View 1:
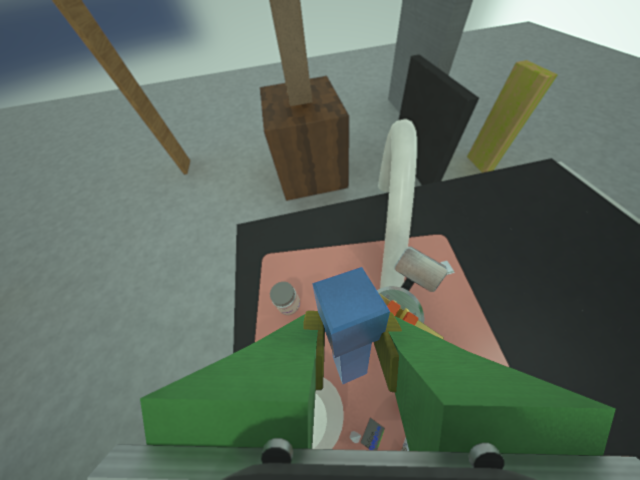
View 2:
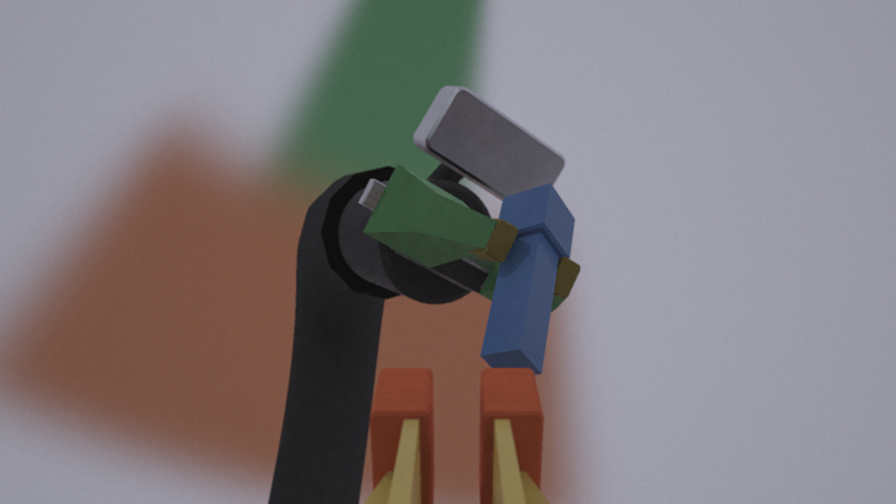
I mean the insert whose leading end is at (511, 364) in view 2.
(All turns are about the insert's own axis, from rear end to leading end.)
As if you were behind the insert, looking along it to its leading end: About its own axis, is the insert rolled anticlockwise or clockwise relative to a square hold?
anticlockwise

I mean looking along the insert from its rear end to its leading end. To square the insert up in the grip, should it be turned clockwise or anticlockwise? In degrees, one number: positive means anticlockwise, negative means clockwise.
-20.6

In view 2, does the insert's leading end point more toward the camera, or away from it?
toward
